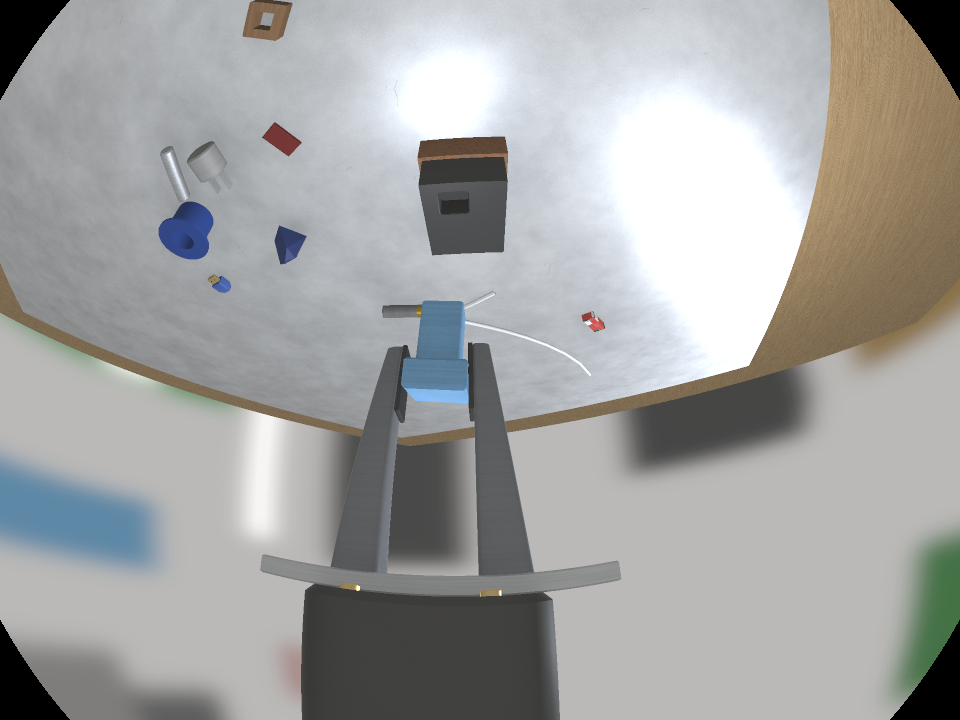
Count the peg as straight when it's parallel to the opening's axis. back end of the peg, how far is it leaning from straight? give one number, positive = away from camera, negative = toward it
+4°

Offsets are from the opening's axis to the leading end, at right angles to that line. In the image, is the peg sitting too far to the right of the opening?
No

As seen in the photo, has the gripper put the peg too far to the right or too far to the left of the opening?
It has put it too far to the left.

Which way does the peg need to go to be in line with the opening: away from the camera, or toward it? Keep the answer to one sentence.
It needs to go away from the camera.

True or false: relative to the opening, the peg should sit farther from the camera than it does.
True

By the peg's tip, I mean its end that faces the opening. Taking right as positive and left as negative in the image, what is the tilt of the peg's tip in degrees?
4°
